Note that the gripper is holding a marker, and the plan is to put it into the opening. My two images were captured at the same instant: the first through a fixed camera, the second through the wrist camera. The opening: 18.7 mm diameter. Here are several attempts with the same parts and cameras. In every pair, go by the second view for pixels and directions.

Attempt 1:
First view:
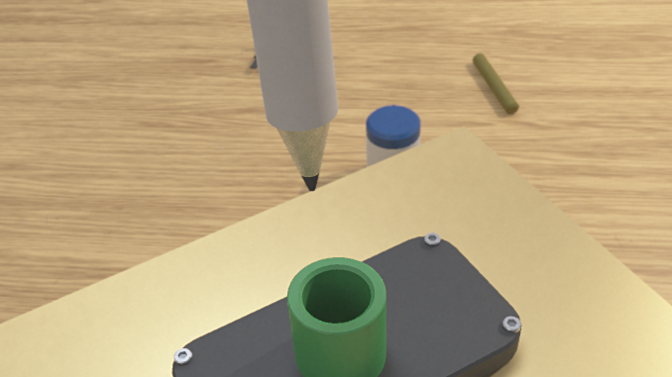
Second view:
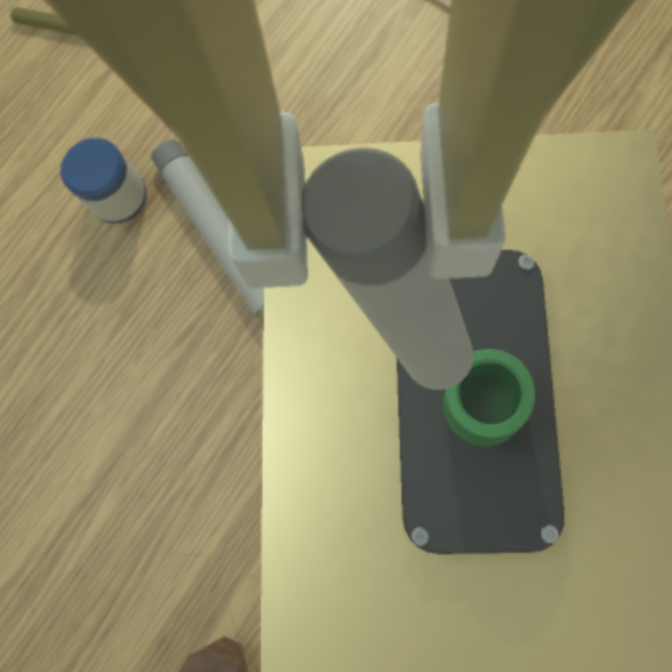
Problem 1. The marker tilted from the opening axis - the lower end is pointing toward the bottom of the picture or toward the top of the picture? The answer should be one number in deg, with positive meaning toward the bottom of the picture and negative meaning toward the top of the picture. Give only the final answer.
1

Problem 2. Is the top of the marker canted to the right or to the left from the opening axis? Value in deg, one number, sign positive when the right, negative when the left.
-7

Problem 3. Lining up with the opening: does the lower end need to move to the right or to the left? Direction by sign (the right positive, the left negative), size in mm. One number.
13.7

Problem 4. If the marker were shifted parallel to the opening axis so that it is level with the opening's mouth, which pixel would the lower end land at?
[444, 386]

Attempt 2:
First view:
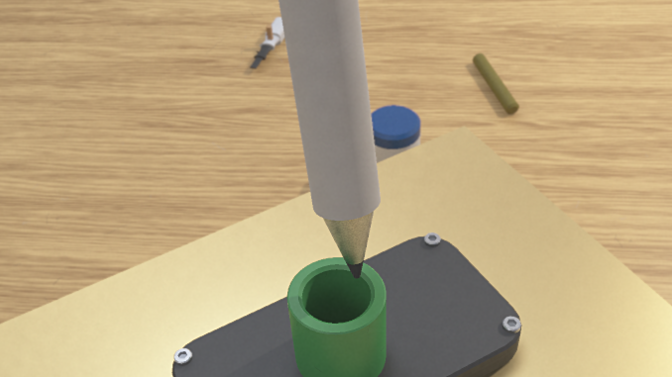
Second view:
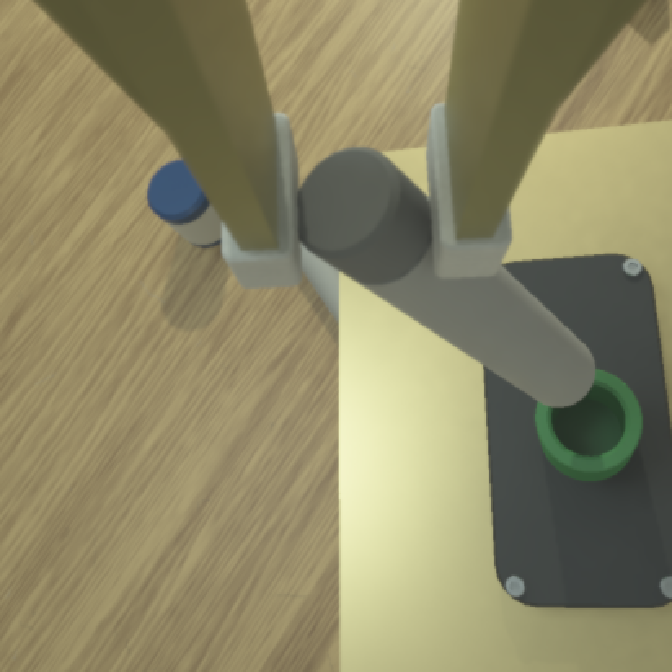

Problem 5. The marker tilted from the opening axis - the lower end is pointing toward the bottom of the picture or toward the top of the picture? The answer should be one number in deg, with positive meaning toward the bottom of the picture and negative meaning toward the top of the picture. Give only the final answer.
3

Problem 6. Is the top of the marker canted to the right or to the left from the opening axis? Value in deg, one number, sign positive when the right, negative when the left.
-15

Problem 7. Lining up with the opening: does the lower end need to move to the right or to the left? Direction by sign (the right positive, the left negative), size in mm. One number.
0.3

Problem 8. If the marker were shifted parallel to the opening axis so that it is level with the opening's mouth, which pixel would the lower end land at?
[584, 393]
